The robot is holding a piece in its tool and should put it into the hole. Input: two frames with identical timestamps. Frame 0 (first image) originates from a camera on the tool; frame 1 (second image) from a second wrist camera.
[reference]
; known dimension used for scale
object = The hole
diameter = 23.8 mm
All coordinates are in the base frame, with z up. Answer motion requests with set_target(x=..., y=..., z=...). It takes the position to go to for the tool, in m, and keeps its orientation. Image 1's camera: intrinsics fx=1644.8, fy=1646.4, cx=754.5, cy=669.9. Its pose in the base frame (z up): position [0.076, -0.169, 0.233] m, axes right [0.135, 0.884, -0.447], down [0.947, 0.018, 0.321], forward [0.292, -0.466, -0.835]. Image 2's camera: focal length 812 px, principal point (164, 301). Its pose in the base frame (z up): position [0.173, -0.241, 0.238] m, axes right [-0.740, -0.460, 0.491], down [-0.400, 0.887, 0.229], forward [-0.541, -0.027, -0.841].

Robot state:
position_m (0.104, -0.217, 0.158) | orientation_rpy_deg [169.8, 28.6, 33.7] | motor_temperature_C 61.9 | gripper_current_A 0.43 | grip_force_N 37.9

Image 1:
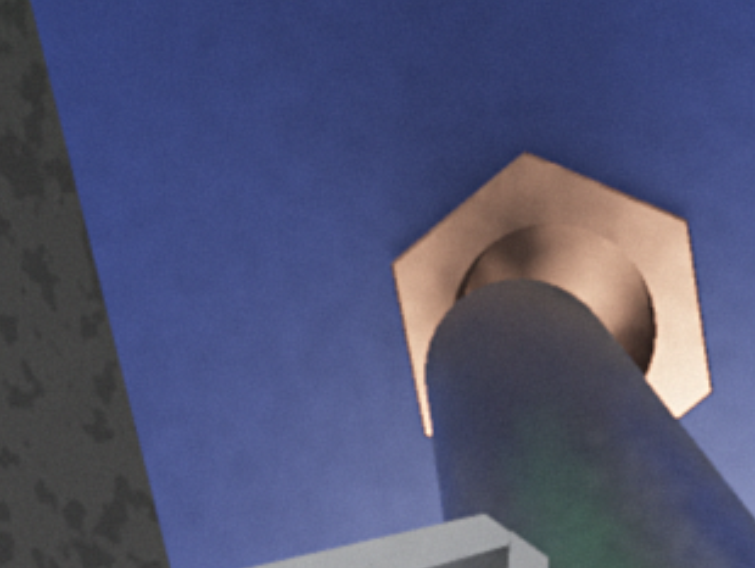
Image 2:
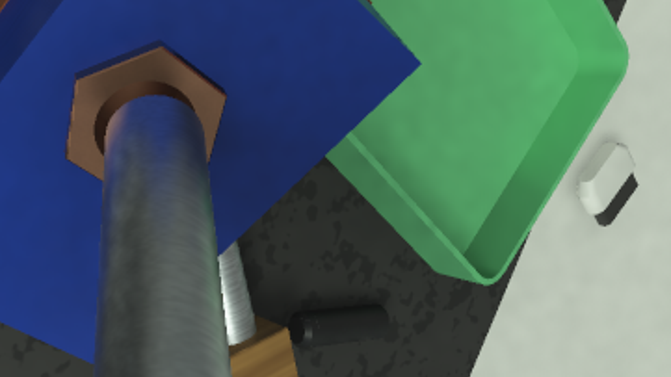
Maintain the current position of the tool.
set_target(x=0.104, y=-0.217, z=0.158)
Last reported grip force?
37.9 N
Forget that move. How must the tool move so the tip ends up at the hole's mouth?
set_target(x=0.101, y=-0.221, z=0.145)
